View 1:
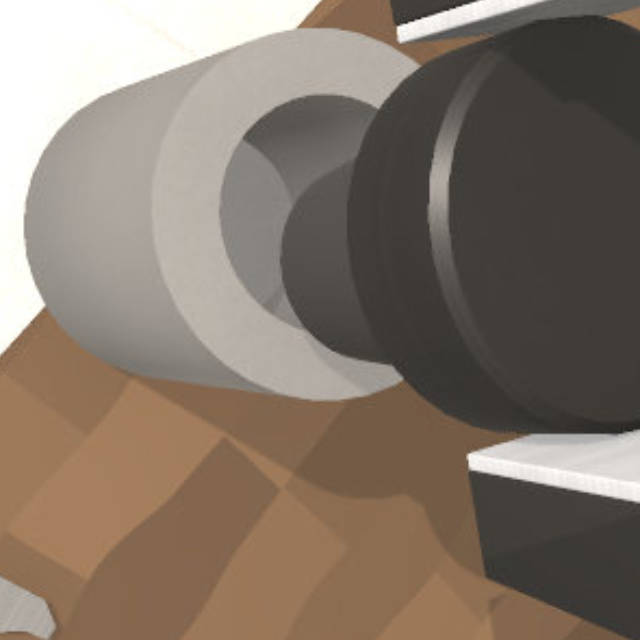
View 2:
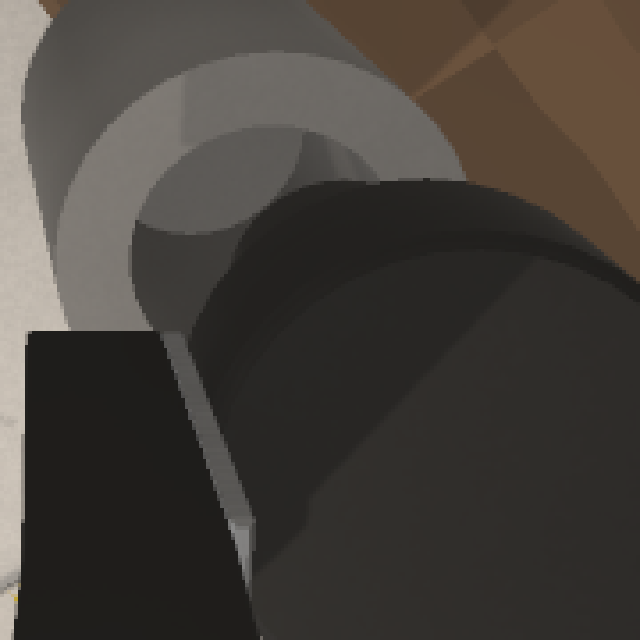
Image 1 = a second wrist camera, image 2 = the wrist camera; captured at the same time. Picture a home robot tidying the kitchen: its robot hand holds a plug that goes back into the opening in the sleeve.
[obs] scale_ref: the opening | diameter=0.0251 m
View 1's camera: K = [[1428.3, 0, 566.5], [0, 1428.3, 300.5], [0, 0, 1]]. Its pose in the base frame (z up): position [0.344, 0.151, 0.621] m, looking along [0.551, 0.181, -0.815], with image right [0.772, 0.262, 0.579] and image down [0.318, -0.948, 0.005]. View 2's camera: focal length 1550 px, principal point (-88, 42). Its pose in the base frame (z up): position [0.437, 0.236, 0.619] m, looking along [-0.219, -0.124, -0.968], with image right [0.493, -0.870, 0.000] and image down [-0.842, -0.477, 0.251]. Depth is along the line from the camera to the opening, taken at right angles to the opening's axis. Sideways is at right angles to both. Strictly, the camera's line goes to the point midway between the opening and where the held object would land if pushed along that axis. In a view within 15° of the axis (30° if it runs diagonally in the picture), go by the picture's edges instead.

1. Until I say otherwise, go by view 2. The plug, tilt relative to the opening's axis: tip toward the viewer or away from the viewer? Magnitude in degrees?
Away, 5°
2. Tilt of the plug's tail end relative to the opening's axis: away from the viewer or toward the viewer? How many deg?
Toward, 5°
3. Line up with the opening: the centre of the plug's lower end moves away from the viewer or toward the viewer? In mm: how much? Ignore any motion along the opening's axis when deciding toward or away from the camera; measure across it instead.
Toward, 3.1 mm
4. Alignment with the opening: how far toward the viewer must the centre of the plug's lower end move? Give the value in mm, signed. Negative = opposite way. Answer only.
3.1
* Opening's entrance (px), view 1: (334, 214)
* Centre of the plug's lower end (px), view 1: (369, 262)
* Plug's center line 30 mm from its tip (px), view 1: (553, 232)
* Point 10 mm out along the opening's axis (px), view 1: (379, 209)
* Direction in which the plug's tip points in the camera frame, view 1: [-0.62, 0.06, 0.78]
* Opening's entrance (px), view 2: (265, 255)
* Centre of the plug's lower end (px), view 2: (340, 288)
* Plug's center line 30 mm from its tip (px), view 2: (433, 435)
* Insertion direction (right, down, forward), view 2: [0.00, -0.25, 0.97]
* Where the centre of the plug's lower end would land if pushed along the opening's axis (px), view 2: (320, 259)
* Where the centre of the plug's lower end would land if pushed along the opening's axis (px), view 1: (339, 263)
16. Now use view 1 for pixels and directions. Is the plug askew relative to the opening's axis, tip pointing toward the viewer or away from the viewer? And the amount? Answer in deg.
Toward, 4°
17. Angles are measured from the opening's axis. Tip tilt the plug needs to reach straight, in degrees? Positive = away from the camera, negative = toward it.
+4°
